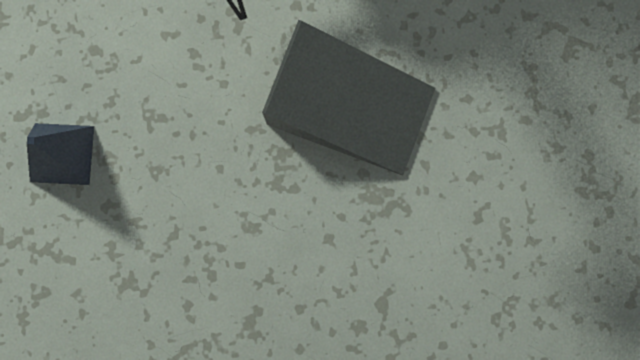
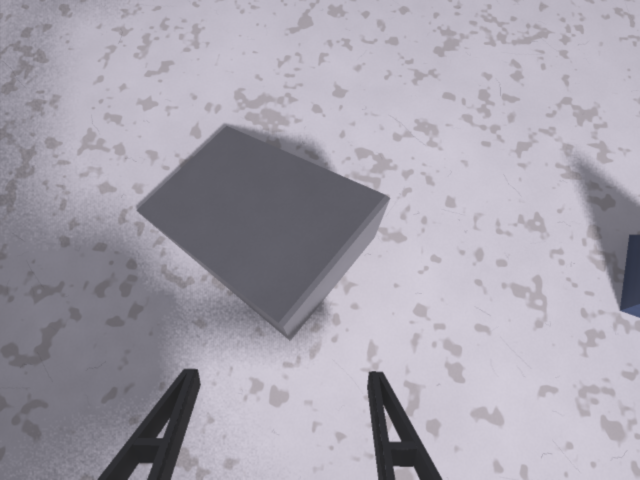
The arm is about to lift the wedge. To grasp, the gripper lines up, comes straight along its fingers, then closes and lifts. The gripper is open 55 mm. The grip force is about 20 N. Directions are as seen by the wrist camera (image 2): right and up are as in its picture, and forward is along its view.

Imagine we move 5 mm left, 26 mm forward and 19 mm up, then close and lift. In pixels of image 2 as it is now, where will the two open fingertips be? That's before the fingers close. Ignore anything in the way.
[206, 305] and [346, 307]

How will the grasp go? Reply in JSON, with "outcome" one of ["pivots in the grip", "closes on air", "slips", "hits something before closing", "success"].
{"outcome": "slips"}

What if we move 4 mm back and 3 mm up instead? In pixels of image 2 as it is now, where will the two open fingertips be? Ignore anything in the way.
[195, 372] and [369, 375]
